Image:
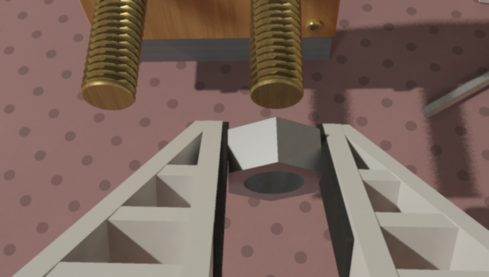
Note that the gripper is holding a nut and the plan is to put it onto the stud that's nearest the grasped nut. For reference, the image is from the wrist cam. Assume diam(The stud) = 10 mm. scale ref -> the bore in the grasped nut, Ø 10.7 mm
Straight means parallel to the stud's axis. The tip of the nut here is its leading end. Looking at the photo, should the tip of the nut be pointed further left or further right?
It should be pointed further right.
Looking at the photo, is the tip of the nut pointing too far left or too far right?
It's pointing too far left.
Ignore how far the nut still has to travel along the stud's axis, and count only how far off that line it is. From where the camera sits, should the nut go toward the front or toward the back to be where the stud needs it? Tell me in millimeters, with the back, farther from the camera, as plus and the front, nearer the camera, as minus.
-5.2 mm
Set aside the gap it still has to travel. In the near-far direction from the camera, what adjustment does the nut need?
Move it nearer the camera.
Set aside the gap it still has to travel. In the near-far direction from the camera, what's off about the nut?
It's too far from the camera.
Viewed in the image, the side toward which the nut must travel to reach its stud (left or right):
Right
